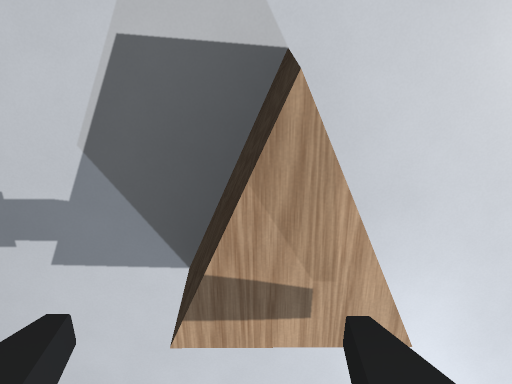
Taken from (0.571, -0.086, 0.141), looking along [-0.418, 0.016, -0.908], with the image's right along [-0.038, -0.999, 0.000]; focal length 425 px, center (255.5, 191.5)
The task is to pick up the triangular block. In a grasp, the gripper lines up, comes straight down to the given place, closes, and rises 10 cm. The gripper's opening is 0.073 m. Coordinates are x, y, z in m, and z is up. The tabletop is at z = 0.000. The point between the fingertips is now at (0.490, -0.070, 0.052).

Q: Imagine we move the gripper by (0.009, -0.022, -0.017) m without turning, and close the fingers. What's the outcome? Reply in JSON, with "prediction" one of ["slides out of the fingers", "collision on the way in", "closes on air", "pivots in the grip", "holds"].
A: {"prediction": "holds"}
